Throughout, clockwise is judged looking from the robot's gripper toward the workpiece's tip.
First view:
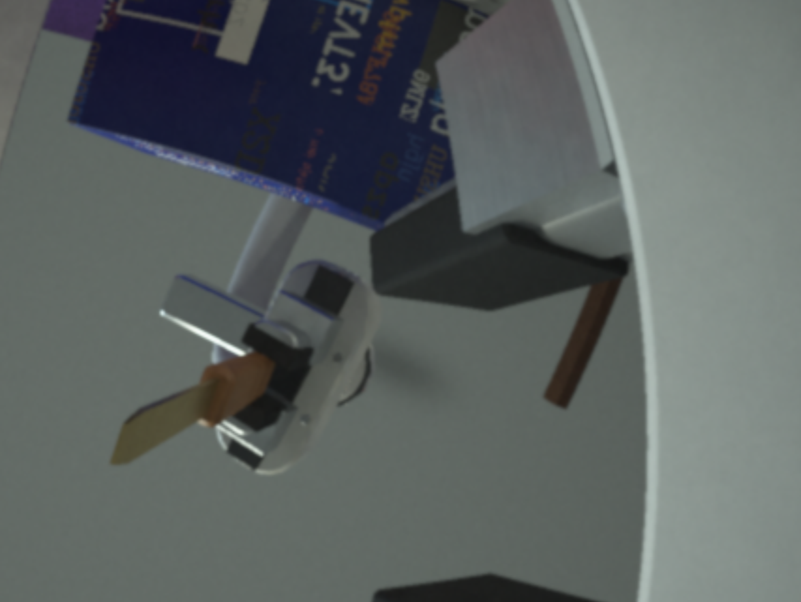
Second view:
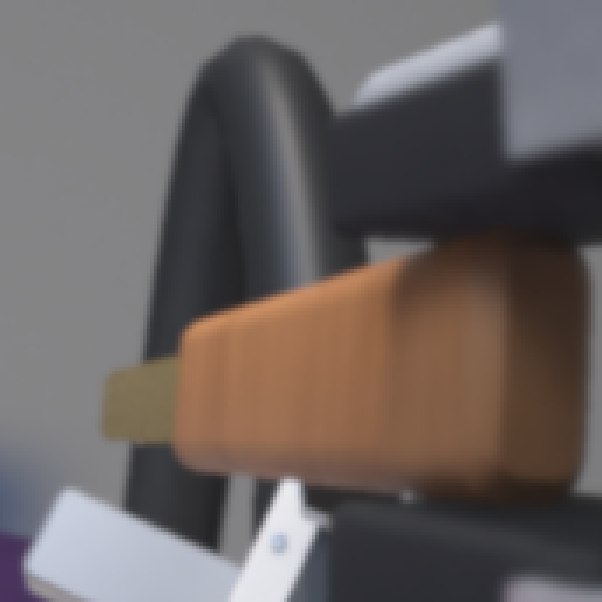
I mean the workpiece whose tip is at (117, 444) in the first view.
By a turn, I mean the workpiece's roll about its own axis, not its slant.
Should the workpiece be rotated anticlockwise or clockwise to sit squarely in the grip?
anticlockwise
